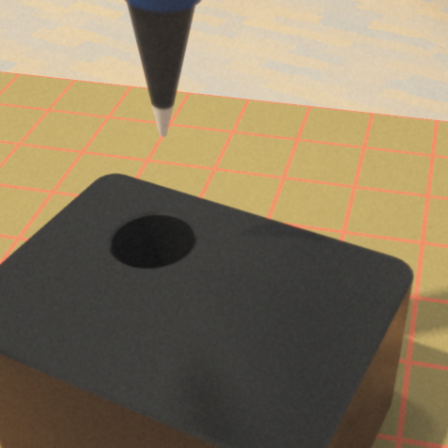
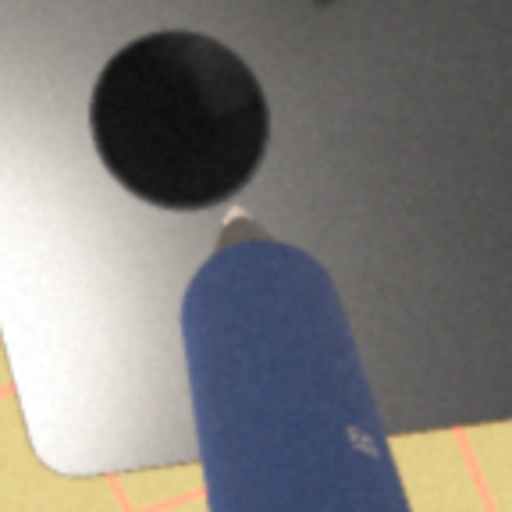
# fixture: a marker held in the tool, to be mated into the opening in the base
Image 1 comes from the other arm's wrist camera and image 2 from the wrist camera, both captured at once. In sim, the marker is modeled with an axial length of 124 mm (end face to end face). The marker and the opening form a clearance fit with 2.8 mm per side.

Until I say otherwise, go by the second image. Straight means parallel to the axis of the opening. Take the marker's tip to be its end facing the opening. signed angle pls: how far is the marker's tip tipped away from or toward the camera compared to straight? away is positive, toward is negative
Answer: +2°

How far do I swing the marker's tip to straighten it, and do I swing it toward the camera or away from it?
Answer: 2°, toward the camera

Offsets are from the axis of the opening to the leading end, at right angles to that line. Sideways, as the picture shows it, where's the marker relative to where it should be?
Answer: Too far right

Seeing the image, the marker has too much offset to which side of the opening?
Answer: The right

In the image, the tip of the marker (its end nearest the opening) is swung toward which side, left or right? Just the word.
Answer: left
